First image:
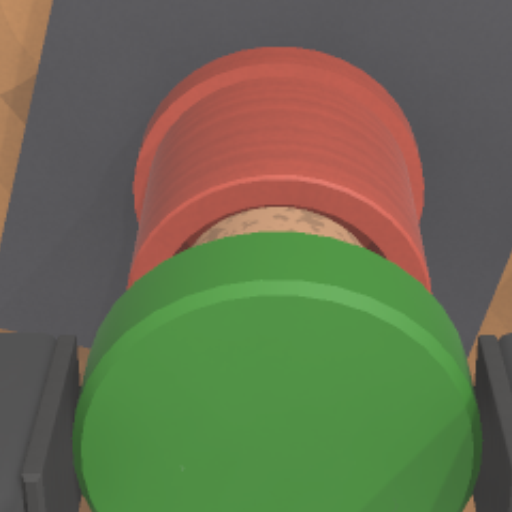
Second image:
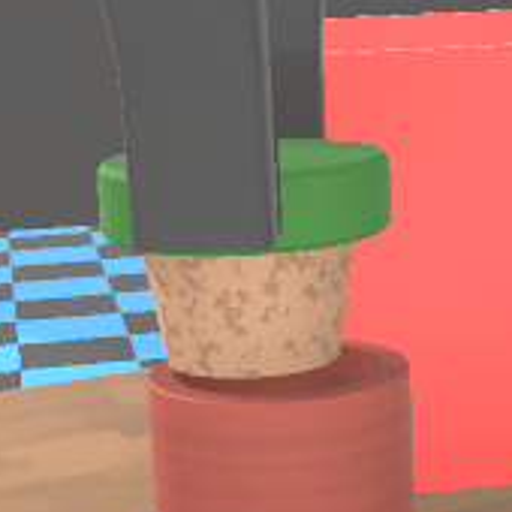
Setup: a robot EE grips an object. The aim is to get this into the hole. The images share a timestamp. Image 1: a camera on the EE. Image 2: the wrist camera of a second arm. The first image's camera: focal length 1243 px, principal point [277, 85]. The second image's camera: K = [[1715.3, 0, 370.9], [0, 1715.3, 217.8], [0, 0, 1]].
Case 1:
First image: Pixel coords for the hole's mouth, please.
[279, 311]

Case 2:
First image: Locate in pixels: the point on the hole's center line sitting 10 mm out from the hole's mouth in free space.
[279, 363]

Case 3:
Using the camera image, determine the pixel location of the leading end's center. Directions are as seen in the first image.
[277, 296]

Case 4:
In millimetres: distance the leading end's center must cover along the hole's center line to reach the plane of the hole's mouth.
2 mm

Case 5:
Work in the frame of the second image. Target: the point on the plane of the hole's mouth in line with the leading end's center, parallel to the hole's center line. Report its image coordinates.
[254, 368]

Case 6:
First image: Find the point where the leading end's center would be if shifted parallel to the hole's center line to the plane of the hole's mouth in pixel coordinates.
[277, 287]

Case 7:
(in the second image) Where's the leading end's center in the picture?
[254, 356]

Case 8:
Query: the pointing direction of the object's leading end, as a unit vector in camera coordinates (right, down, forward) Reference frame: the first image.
[0.00, -0.41, 0.91]

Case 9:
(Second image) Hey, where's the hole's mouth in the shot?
[279, 367]

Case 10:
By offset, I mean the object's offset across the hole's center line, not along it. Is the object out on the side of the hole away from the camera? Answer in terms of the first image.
No

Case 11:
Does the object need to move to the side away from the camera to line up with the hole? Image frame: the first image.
Yes

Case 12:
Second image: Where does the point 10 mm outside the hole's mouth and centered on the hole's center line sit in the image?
[275, 297]
